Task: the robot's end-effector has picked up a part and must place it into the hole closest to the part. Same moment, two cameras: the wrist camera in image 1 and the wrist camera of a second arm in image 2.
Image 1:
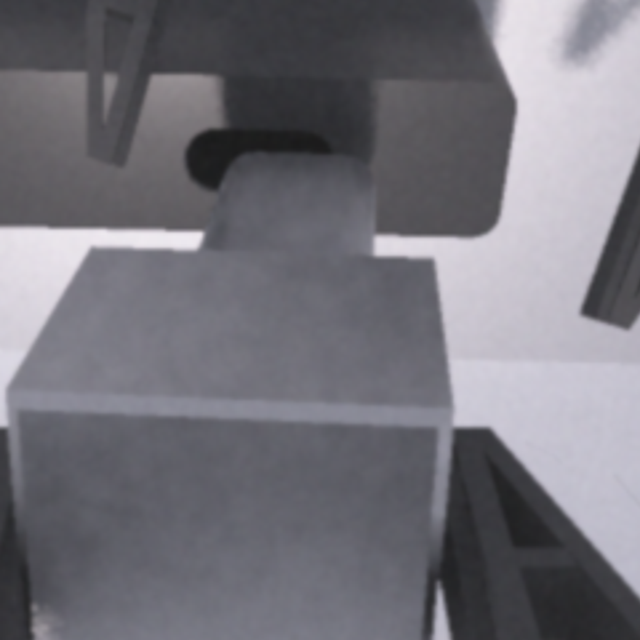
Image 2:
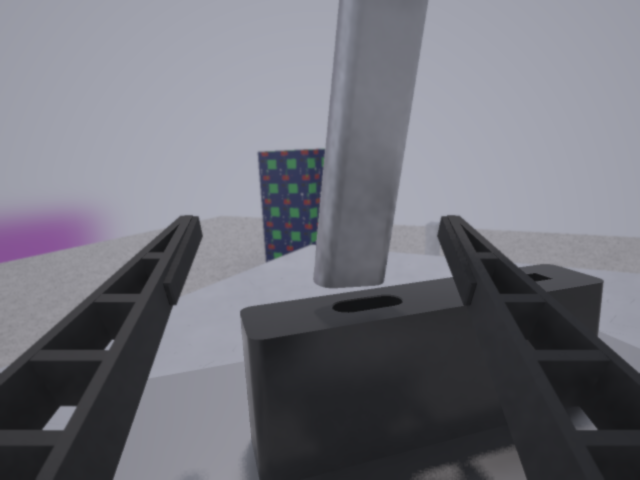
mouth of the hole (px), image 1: (259, 161)
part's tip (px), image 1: (298, 186)
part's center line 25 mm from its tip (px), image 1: (289, 236)
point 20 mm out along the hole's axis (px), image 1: (260, 220)
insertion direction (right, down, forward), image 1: [0.00, -0.62, 0.78]
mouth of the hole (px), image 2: (367, 303)
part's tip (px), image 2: (349, 279)
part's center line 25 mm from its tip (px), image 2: (359, 199)
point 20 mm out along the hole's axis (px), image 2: (366, 240)
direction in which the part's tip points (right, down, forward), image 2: [-0.09, 0.94, 0.34]
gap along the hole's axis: 8 mm
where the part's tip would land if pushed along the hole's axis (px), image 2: (350, 305)
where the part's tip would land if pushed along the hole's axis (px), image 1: (297, 162)
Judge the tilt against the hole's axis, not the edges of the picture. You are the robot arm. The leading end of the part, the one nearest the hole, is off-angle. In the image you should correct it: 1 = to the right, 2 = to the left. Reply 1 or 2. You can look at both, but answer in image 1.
2
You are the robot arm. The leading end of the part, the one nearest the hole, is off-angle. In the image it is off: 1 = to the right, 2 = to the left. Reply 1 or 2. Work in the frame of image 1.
1
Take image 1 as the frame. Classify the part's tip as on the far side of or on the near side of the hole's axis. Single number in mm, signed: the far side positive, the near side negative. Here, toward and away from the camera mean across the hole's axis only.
1
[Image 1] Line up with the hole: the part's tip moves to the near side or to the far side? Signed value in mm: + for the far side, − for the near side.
-1
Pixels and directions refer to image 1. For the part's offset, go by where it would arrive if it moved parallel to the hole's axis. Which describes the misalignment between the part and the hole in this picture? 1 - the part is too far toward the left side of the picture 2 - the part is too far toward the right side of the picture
2
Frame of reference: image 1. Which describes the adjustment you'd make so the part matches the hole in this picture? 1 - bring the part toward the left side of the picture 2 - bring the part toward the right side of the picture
1
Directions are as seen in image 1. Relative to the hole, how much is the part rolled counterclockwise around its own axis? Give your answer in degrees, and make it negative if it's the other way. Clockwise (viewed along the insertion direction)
1
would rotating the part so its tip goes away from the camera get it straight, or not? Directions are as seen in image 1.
no
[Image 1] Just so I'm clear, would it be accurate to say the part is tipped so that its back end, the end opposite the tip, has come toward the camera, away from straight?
Yes
